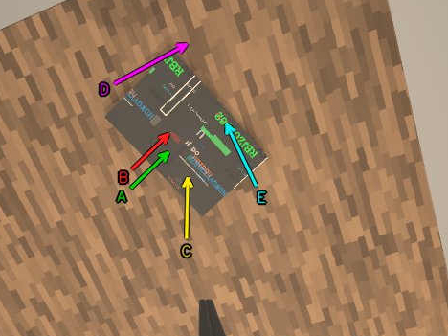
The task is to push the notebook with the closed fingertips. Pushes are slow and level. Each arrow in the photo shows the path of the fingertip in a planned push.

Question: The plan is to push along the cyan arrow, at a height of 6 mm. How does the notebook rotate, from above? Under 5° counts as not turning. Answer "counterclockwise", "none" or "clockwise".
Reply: counterclockwise
